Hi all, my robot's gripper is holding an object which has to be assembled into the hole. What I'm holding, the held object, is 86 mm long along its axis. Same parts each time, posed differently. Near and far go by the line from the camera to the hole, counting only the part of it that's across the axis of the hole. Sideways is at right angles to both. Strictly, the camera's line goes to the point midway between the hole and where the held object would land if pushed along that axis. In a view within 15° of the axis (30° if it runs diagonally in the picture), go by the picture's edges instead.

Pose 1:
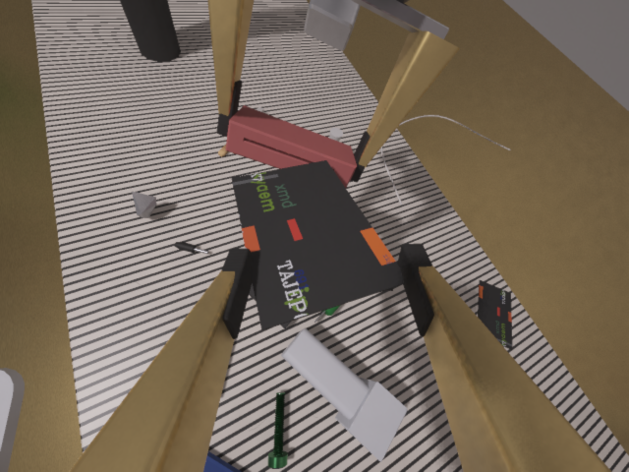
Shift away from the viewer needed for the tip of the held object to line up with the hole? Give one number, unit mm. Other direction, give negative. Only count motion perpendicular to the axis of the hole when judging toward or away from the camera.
-3
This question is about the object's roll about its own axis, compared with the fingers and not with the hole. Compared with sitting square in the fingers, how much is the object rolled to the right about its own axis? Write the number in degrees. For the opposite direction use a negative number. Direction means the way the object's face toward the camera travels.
2.7
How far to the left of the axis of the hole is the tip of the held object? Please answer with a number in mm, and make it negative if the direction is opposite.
3
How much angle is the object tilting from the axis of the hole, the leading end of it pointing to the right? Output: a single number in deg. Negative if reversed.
-20.9
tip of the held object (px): (280, 169)
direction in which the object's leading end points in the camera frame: [-0.33, -0.71, 0.62]
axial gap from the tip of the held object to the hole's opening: 14 mm

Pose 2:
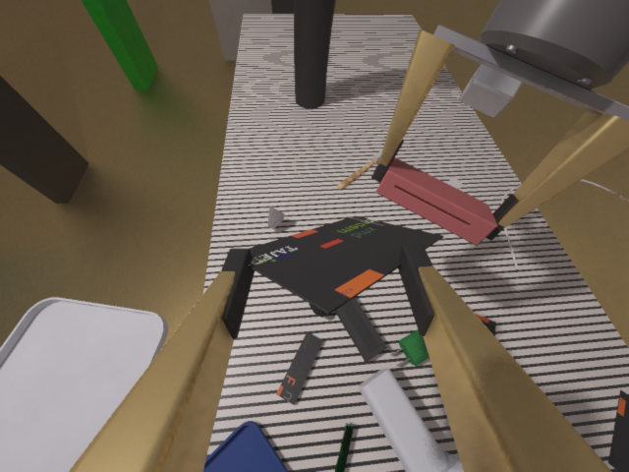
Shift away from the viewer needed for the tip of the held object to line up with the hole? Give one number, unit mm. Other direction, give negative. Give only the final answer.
2
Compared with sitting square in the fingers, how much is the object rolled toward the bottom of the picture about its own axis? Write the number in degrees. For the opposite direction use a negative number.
3.2
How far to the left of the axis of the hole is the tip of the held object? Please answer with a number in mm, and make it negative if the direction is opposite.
20
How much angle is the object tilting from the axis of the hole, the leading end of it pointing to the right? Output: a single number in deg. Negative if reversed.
22.1
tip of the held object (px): (393, 225)
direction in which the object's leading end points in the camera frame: [0.70, -0.24, 0.67]
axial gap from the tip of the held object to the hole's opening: 38 mm

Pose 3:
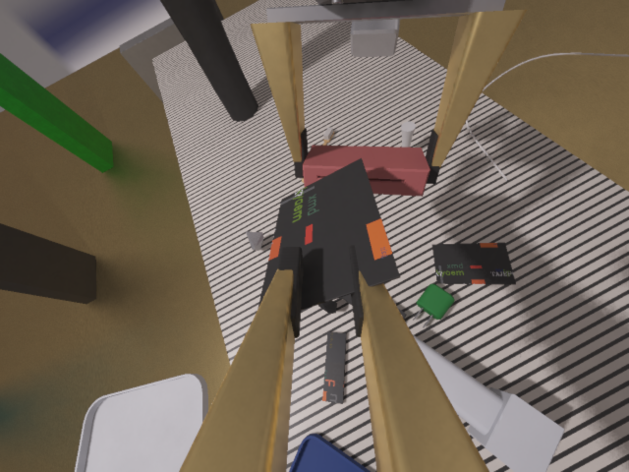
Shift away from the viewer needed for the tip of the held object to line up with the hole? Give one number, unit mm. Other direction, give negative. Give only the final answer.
2
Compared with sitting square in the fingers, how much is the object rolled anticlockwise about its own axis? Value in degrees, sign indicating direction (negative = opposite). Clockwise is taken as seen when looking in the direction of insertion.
27.3
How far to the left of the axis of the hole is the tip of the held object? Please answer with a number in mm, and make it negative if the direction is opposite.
24
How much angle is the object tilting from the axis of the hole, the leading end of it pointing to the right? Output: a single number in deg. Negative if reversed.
-9.0
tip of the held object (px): (319, 180)
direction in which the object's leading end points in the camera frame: [0.01, -0.65, 0.76]
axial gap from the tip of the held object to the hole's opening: 14 mm

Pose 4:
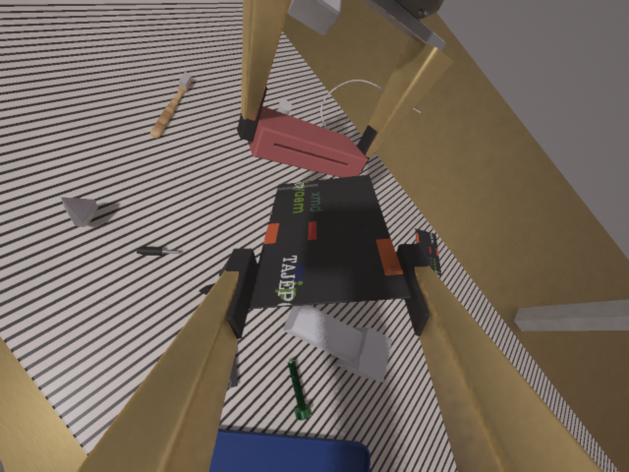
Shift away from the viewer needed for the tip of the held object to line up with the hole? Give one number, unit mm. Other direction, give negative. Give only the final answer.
-3
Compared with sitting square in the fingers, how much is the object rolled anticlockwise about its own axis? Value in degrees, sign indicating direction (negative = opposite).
4.7
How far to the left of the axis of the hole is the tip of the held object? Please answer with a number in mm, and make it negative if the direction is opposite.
4
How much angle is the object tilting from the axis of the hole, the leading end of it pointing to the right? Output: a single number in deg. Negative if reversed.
13.1
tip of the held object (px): (323, 180)
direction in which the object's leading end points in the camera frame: [0.01, -0.65, 0.76]
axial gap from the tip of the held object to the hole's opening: 20 mm
